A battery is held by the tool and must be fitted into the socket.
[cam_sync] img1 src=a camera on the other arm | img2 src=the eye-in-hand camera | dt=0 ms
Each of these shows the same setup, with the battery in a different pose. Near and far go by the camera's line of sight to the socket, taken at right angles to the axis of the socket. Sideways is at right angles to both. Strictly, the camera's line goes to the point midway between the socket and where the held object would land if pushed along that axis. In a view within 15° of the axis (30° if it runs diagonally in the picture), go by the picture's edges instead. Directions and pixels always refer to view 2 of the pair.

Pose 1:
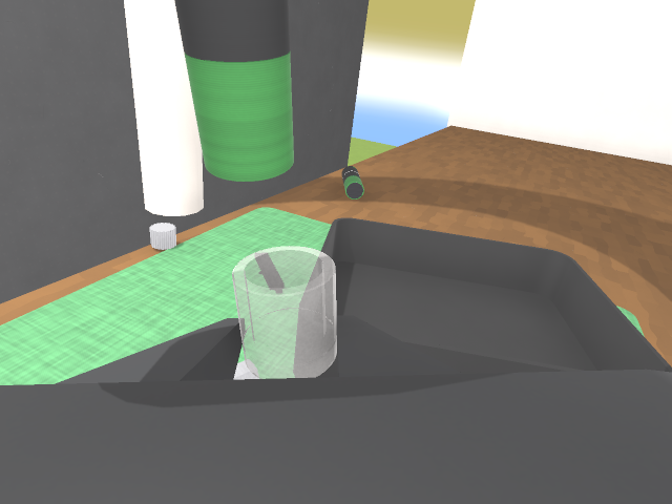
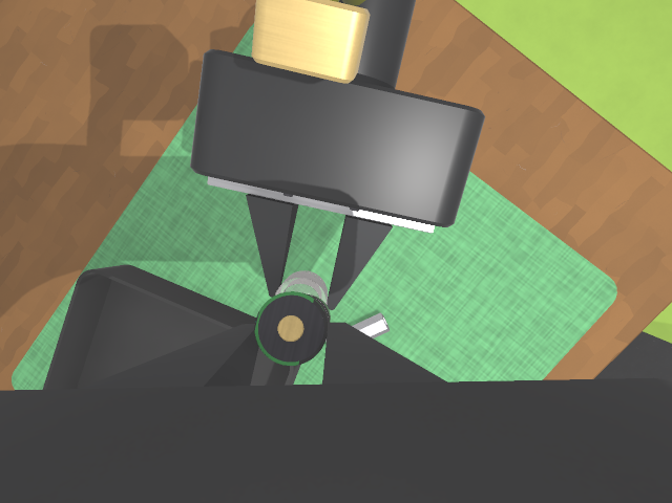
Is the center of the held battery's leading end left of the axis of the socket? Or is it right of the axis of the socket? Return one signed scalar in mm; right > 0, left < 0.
6.0

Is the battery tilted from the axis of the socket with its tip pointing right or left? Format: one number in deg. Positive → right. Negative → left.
0

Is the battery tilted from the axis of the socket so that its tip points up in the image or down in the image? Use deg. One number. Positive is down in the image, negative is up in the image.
12

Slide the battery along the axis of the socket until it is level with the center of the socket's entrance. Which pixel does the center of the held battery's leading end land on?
(311, 304)

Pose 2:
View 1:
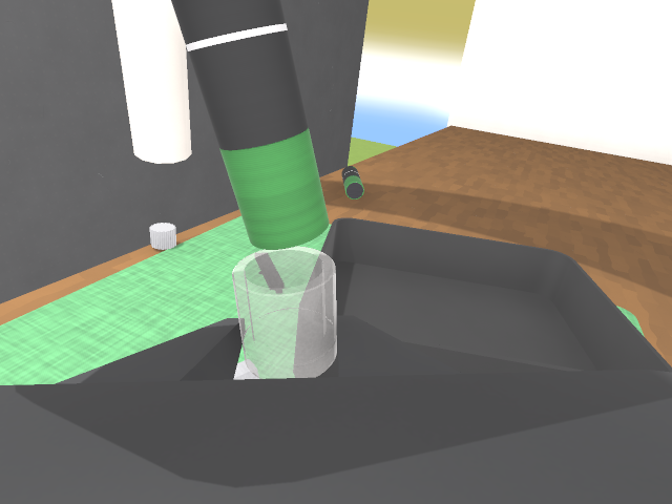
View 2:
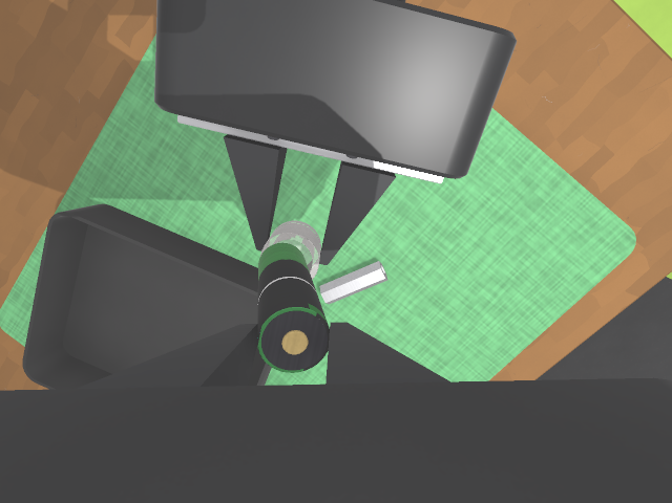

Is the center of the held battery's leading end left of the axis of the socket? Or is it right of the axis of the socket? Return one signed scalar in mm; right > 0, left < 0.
-2.6

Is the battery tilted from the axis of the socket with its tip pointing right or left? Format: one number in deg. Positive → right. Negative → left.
-10

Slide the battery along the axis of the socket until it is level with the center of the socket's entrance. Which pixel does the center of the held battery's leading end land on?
(285, 257)
